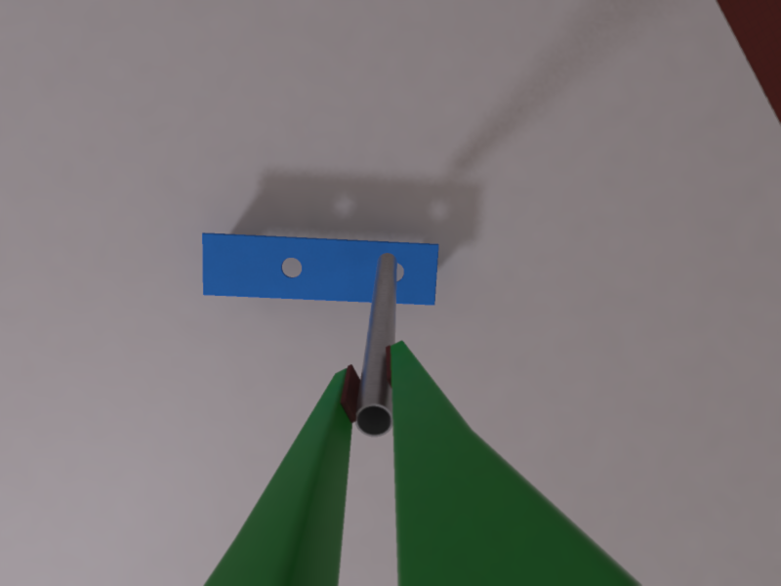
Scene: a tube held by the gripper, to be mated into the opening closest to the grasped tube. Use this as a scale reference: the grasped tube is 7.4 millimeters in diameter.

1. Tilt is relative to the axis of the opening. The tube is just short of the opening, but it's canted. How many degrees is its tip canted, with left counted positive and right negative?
-3°
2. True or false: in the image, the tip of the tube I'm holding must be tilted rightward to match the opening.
False
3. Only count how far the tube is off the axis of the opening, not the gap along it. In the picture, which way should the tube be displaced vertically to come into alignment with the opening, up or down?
Down
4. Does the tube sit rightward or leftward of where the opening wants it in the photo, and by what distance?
Leftward, 3.0 mm
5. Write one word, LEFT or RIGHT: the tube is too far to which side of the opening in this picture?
LEFT
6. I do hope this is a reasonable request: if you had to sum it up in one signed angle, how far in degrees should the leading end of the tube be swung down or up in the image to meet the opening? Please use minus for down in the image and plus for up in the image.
-10°
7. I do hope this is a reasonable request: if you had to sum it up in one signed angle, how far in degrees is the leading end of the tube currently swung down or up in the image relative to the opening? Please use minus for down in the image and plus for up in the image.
+10°
